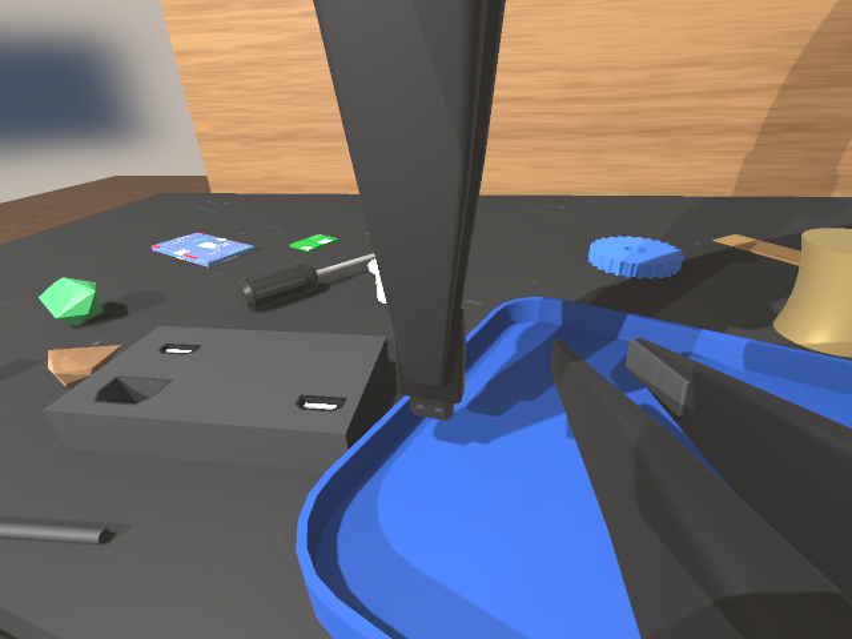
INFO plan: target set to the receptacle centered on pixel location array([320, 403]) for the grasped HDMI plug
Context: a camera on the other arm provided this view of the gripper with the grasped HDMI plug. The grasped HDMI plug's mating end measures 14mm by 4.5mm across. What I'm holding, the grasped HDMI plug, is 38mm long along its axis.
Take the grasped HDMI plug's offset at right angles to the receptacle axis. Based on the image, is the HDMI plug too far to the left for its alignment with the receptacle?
No
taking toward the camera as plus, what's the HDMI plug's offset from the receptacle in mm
+14 mm
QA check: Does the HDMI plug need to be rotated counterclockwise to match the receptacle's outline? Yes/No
Yes
